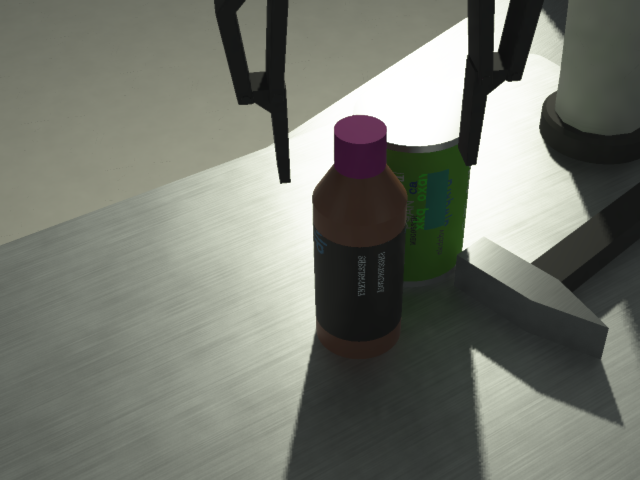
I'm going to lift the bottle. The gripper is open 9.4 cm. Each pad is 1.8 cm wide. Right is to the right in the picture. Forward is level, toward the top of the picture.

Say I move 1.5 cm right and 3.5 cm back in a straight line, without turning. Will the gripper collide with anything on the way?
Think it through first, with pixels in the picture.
Path of the gripper's tip: (376, 164) to (408, 204)
Height above the table: 12.2 cm to 12.2 cm
Nothing is in the way.
Answer: No.
